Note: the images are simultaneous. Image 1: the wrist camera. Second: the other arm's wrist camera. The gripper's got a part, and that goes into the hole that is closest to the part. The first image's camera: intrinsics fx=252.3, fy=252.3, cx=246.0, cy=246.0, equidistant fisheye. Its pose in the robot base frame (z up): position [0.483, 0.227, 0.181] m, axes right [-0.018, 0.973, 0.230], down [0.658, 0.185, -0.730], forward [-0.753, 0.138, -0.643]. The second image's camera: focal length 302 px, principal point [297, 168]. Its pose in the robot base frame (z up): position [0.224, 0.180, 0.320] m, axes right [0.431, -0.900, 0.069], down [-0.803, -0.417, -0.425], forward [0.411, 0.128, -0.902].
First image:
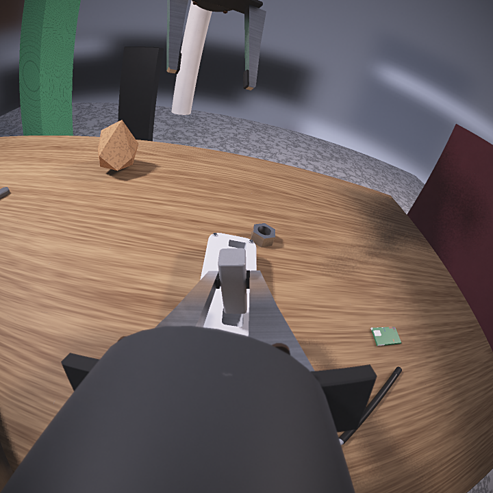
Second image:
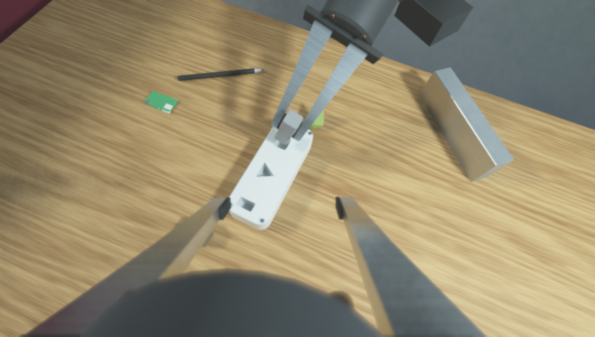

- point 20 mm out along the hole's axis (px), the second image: [282, 132]
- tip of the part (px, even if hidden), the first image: [235, 305]
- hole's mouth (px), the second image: [282, 142]
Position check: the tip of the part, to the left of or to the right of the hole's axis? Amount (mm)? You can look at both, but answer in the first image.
left, 0.8 mm
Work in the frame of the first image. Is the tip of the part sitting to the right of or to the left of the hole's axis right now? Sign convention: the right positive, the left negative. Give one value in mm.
-0.8
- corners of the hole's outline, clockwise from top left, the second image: [279, 134], [291, 139], [285, 150], [272, 144]
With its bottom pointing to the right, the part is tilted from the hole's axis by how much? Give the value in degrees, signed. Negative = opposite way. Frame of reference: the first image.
15
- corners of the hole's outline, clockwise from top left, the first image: [223, 306], [243, 309], [243, 327], [221, 324]
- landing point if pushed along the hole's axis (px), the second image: [282, 142]
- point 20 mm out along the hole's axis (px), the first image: [238, 301]
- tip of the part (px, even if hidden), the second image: [282, 136]
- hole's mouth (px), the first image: [232, 316]
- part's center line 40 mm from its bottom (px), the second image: [292, 121]
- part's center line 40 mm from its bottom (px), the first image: [232, 262]
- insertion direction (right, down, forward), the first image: [-0.23, 0.73, 0.64]
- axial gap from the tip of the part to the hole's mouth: 14.5 mm
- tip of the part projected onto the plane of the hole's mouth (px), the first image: [231, 316]
